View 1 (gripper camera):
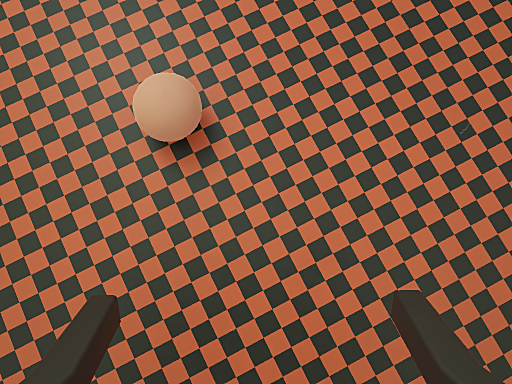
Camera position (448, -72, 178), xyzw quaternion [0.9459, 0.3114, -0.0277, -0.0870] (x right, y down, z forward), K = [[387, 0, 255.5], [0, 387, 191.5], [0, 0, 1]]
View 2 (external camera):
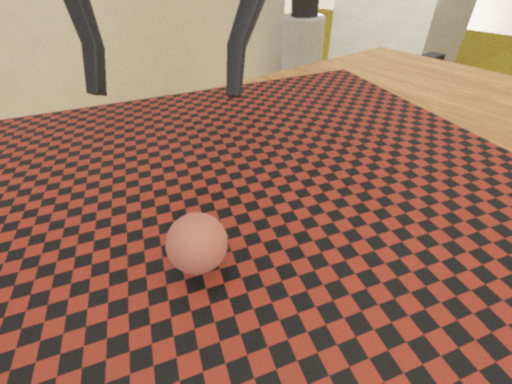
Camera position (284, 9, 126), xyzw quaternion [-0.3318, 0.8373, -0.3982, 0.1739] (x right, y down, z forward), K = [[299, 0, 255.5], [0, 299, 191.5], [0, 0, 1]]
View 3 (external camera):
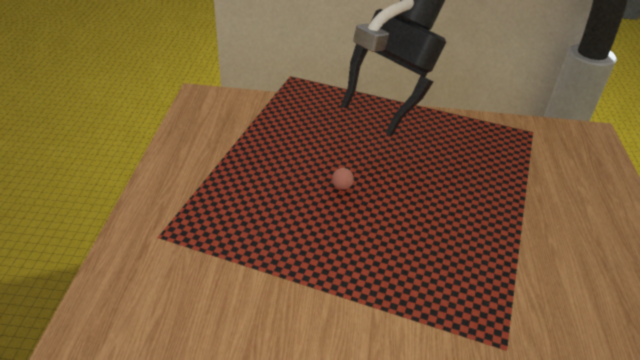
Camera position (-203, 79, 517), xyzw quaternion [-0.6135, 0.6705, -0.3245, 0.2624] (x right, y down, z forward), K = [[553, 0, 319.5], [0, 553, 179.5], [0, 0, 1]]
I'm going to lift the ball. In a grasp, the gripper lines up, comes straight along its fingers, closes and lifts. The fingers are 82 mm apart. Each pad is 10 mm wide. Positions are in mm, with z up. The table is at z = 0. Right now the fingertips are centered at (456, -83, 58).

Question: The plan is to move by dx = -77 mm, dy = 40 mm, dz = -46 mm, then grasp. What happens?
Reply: It's held firmly, and lifts cleanly.

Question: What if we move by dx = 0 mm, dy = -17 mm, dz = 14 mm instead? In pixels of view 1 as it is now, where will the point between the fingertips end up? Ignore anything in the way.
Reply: (216, 369)

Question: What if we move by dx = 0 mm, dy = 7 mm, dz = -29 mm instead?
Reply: (266, 283)
